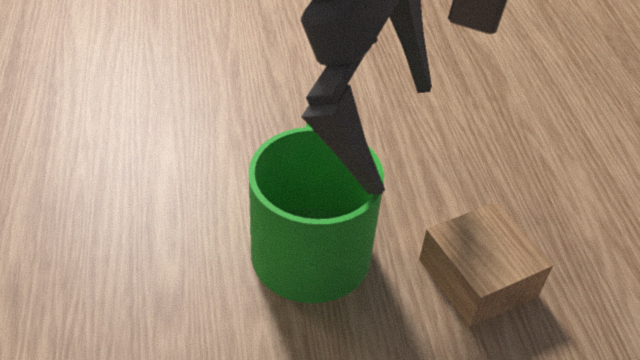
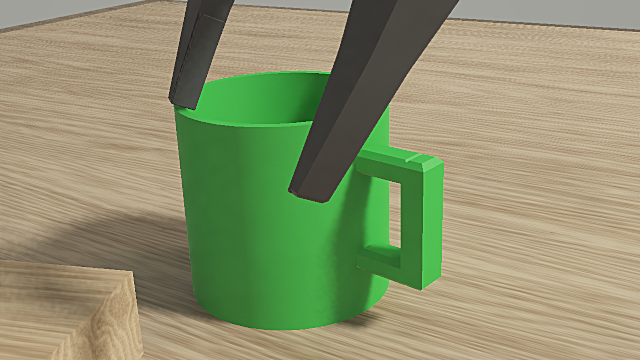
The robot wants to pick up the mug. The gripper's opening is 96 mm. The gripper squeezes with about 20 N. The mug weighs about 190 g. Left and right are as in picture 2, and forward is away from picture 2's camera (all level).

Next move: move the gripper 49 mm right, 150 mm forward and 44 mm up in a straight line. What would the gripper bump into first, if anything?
Nothing
